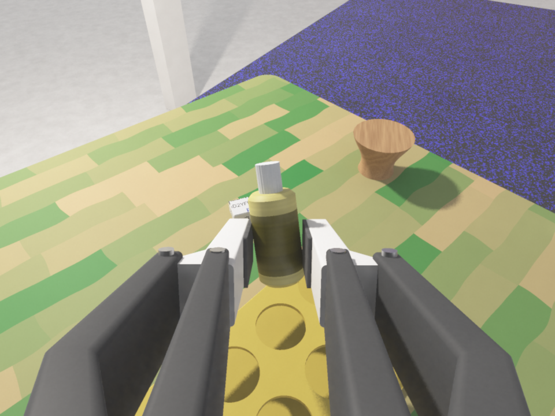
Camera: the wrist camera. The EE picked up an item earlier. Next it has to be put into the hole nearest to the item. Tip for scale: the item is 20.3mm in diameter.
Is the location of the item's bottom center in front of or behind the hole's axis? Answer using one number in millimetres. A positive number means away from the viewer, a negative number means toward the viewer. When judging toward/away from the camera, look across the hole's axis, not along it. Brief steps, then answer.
Bottom at (282, 279), hole at (280, 325)
Gap along the axis ≈ 33.9 mm
Pushed straight in, it lands at (281, 318)
Its miss has a component of 7.3 px away from the viewer
Scale that way ≈ 1.8 px/mm
Offset = 7.3 / 1.8 = 4.1 mm
Final answer: 4.1
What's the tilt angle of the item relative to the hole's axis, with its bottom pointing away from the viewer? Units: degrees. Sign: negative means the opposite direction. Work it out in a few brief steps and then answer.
If it were straight, the item would be seen about 35° from end-on
It's seen about 66° from end-on
Its upper end leans 66 - 35 = 31° away from the viewer, so its bottom points toward the viewer
Final answer: -31
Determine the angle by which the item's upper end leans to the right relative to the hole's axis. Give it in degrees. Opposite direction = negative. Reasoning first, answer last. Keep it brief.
Bottom at (282, 279)
50 mm back along its center line: (268, 168)
If it were straight, that would be at (284, 197)
The difference has a component of 18.0 px to the left
At about 2.61 px/mm, that's 18.0 / 2.61 = 6.9 mm
Its upper end leans asin(6.9 / 50) = 8° that way, so its bottom points to the right
Final answer: -8
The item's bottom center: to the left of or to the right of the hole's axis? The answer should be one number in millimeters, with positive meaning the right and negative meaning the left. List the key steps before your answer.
Bottom at (282, 279), hole at (280, 325)
Gap along the axis ≈ 33.9 mm
Pushed straight in, it lands at (281, 318)
Its miss has a component of 0.7 px to the right
Scale that way ≈ 1.97 px/mm
Offset = 0.7 / 1.97 = 0.4 mm
Final answer: 0.4
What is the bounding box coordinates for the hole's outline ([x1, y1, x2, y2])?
[255, 303, 306, 349]
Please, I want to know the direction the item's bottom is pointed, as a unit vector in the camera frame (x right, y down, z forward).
[0.12, 0.96, 0.24]
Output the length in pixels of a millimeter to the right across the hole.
2.0
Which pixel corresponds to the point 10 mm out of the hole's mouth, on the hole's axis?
(280, 315)
